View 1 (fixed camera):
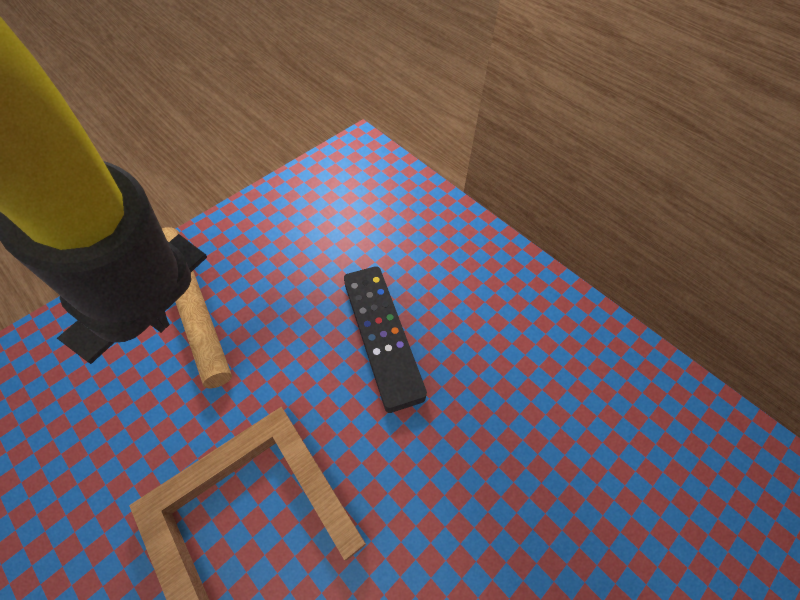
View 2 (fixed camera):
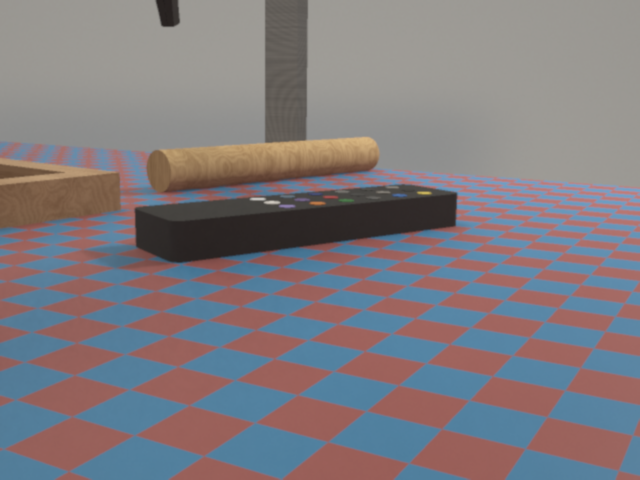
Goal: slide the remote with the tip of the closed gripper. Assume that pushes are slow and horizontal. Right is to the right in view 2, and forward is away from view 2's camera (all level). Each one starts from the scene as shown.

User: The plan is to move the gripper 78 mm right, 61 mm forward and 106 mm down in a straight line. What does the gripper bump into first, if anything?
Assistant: The rod

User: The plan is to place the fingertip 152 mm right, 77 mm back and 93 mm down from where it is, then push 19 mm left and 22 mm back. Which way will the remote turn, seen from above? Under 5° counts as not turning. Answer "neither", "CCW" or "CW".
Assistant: neither

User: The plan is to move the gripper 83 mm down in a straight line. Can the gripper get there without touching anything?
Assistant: No

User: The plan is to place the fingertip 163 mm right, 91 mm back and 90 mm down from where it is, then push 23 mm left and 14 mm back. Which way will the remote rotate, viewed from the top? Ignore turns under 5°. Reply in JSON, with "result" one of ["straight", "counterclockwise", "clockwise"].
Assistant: {"result": "straight"}

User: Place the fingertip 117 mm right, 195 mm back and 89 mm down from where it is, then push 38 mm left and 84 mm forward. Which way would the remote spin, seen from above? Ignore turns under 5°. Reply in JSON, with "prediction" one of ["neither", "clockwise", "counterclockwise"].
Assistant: {"prediction": "counterclockwise"}

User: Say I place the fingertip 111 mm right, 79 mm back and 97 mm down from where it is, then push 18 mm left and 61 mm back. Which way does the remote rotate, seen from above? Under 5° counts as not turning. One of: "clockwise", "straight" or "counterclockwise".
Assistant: clockwise

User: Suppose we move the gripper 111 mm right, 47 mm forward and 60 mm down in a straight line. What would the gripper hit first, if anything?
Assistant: Nothing

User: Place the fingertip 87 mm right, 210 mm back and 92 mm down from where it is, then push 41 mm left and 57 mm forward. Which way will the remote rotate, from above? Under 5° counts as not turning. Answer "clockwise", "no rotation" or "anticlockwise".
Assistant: clockwise

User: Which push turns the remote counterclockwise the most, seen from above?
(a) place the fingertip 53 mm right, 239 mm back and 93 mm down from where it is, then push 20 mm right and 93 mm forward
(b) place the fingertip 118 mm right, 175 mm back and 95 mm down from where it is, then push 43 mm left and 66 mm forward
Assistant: (b)

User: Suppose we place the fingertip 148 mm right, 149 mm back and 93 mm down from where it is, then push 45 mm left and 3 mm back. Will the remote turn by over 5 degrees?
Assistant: Yes.
